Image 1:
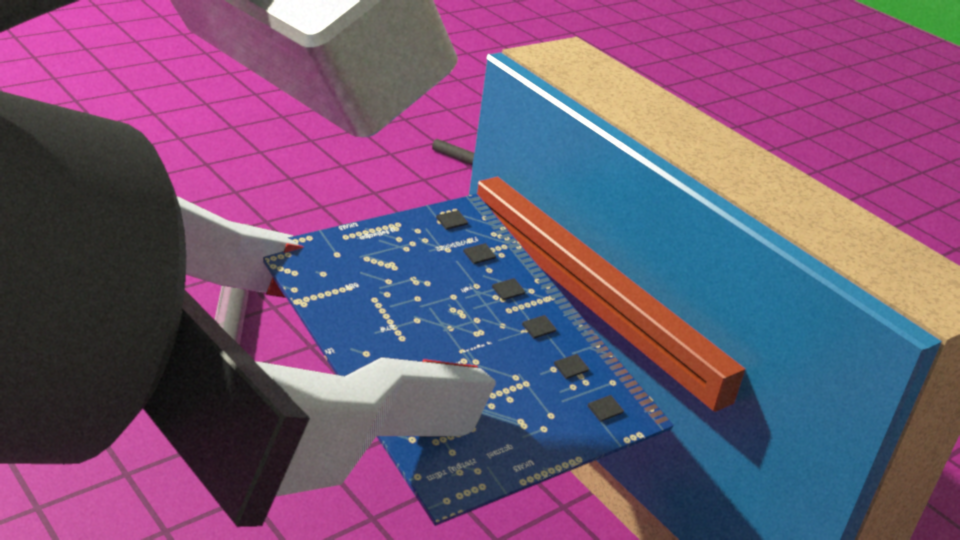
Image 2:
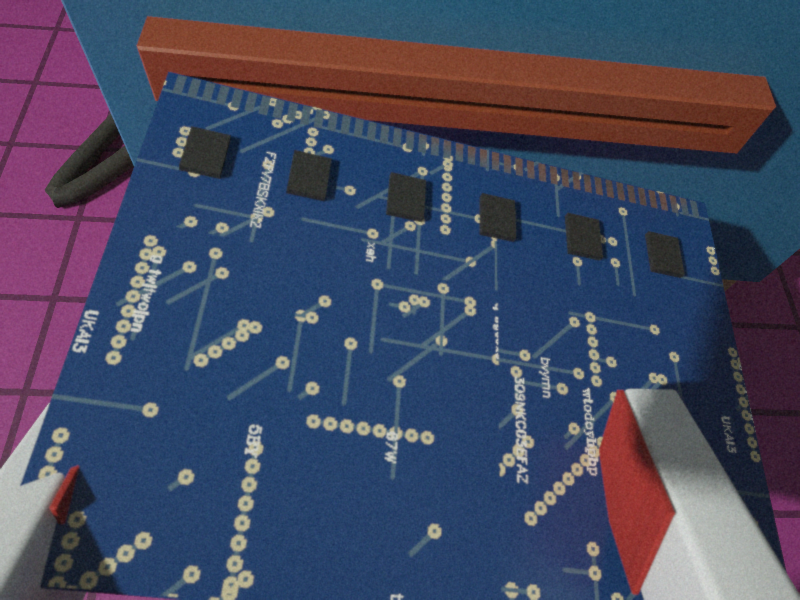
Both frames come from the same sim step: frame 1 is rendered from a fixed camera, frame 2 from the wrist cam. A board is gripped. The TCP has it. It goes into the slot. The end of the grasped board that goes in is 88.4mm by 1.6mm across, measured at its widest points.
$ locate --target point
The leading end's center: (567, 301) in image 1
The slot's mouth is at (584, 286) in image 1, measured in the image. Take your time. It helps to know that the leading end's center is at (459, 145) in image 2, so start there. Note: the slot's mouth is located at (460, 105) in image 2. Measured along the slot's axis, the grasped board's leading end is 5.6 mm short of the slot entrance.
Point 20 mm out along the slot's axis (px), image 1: (523, 306)
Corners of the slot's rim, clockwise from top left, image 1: (488, 204), (701, 377), (699, 383), (487, 210)
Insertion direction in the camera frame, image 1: [0.80, -0.24, 0.54]
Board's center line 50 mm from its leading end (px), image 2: (451, 461)
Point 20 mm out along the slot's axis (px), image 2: (461, 207)
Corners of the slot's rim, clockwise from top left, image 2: (185, 75), (722, 125), (716, 133), (188, 85)
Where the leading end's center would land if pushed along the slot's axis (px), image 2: (458, 119)
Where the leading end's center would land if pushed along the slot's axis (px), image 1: (583, 296)
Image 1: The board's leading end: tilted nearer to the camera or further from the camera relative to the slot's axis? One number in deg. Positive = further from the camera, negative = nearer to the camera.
-1
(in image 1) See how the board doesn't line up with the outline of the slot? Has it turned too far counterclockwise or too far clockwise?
clockwise
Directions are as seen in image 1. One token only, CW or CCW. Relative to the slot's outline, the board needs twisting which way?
CCW
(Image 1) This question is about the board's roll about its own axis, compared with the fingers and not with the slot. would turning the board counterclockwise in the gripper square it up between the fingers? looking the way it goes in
yes
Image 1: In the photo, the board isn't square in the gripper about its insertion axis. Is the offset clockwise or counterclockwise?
Clockwise
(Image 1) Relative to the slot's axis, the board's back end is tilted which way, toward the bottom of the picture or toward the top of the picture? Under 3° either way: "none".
none
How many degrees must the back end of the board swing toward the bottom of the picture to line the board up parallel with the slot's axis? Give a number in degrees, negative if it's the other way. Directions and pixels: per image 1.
1
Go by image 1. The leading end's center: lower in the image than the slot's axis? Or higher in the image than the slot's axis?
Lower
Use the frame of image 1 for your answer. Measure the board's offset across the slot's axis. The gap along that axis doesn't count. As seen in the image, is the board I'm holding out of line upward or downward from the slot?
downward
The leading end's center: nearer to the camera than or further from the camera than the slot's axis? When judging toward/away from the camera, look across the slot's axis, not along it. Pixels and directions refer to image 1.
Further
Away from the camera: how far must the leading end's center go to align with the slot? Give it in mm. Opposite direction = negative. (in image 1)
-1.9
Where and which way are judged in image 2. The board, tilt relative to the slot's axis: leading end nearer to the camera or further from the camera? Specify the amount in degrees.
0°
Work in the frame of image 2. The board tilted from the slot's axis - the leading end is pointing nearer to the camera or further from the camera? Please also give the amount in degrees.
0°
